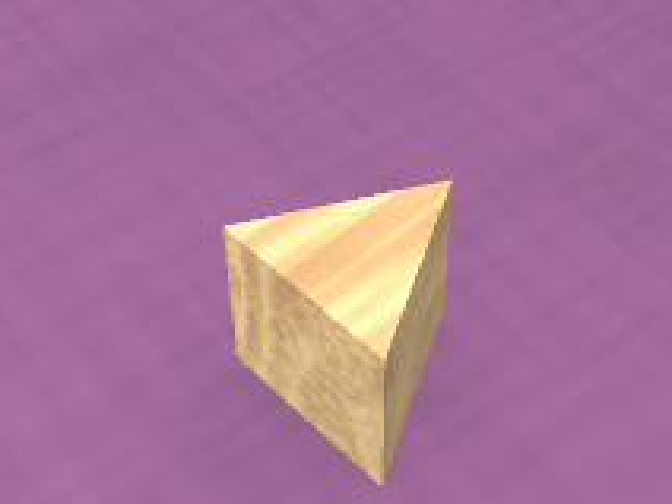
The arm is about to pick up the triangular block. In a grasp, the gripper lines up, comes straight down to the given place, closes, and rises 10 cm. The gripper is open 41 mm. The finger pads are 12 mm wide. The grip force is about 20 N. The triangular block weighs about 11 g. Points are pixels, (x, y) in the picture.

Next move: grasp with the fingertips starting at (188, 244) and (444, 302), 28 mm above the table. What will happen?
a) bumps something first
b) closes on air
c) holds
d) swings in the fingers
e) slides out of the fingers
c
